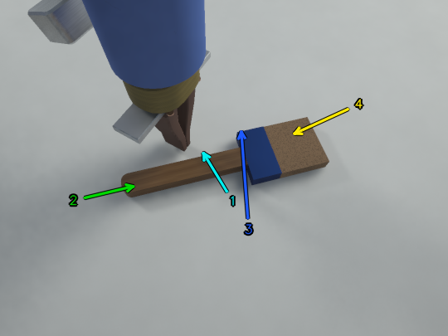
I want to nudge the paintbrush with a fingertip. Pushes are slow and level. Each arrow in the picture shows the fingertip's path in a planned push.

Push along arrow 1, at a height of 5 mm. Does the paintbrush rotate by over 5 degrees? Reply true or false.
true
